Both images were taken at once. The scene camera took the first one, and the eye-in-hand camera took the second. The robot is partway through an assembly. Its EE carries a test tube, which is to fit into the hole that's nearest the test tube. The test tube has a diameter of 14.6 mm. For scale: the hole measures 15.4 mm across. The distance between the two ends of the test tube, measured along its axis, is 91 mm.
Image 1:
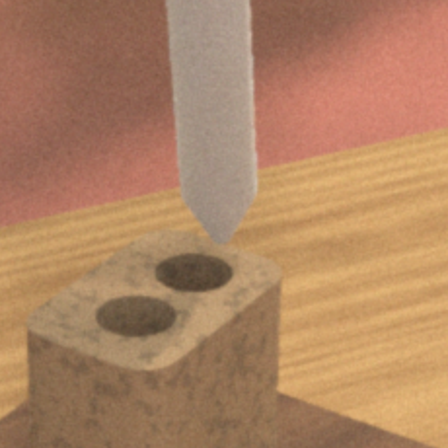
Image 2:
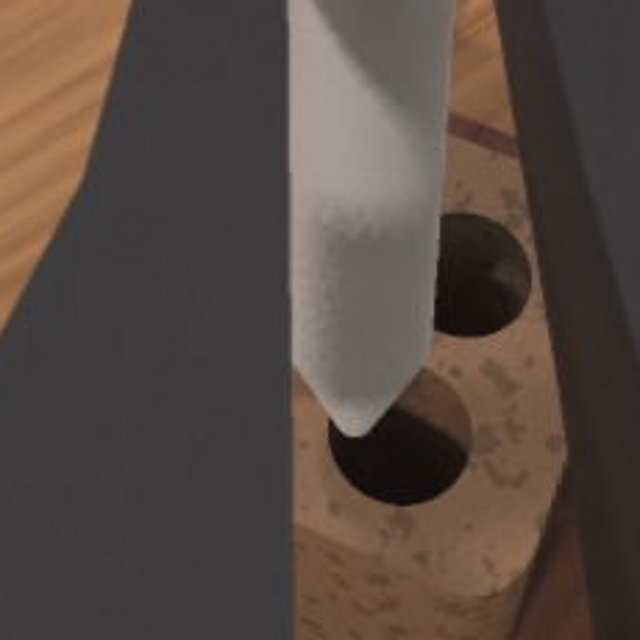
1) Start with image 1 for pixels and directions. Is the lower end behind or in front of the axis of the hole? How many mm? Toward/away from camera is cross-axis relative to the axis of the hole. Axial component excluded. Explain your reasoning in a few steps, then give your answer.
Image 1: lower end at (221, 237), hole at (193, 272)
Image 2: lower end at (354, 421), hole at (399, 431)
Let g be the gap along the axis, d the offset away from image 1's camera, and s the offset to the right in image 1
s ≈ 5.2 mm
In image 1 it looks 6.8 mm out along the axis: 0.87 g + 0.5 d = 6.8
In image 2 it looks 0.3 mm out along the axis: 0.36 g - 0.89 d - 0.27 s = 0.3
Solving: g = 7.2 mm, d = 1.0 mm
Final answer: Behind, 1.0 mm

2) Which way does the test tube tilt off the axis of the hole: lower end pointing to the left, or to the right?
Right

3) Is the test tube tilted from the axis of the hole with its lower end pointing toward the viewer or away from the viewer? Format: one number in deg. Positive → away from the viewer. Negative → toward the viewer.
16

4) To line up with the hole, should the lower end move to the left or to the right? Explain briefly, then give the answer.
Lower end at (221, 237), hole at (193, 272)
Gap along the axis ≈ 7.3 mm
Pushed straight in, it lands at (220, 270)
Its miss has a component of 26.9 px to the right
Scale that way ≈ 5.15 px/mm
Offset = 26.9 / 5.15 = 5.2 mm
Final answer: Left
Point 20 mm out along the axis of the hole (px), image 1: (194, 181)
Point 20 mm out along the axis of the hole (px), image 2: (408, 352)
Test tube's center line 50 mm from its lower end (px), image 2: (368, 41)
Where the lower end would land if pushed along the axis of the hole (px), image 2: (352, 448)

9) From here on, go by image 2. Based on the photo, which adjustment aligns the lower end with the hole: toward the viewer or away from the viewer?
Away

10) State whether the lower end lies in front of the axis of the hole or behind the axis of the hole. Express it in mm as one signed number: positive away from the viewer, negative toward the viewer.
-2.3
